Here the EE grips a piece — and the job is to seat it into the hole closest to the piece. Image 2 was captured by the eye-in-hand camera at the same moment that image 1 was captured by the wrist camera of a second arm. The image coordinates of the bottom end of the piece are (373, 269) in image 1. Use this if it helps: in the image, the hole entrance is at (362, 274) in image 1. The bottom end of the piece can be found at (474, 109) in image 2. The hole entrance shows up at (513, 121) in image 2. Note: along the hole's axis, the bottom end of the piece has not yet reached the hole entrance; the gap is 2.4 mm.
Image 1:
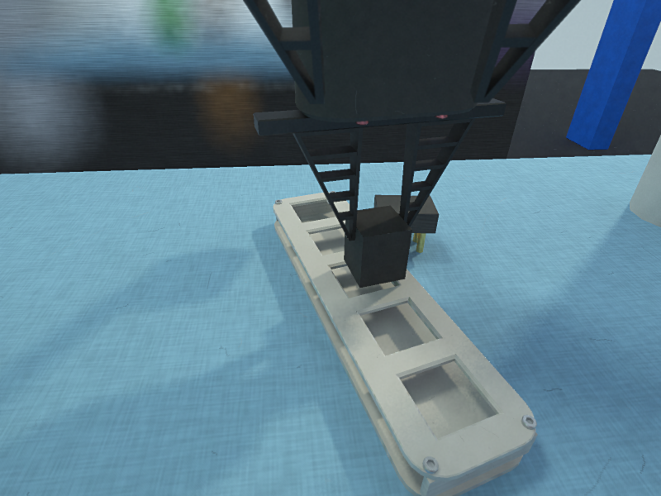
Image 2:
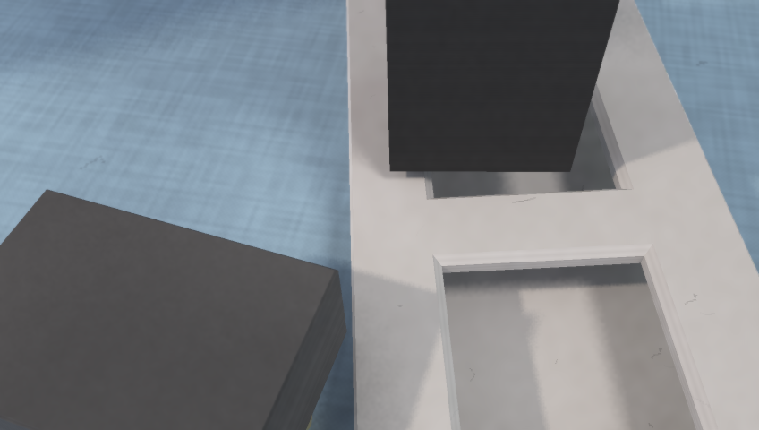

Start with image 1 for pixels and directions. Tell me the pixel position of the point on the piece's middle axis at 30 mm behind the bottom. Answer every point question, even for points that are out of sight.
(377, 220)
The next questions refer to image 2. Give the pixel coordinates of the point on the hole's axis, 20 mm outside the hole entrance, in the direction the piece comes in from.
(532, 10)
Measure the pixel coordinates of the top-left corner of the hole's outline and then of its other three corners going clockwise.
(419, 68), (581, 60), (623, 183), (434, 192)
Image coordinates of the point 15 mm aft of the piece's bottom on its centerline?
(483, 27)
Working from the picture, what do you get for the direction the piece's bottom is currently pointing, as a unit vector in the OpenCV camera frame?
[0.03, 0.61, 0.79]
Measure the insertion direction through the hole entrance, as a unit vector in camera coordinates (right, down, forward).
[0.03, 0.61, 0.79]
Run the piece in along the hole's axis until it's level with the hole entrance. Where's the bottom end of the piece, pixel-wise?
(473, 121)
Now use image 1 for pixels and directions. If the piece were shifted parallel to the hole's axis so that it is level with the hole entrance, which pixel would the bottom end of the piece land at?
(373, 272)
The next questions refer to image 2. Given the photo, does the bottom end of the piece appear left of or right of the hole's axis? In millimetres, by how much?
Left, 6 mm
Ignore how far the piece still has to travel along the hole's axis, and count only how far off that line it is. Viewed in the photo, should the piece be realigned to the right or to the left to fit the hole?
Right
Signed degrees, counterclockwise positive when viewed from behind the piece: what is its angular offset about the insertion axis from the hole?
-4
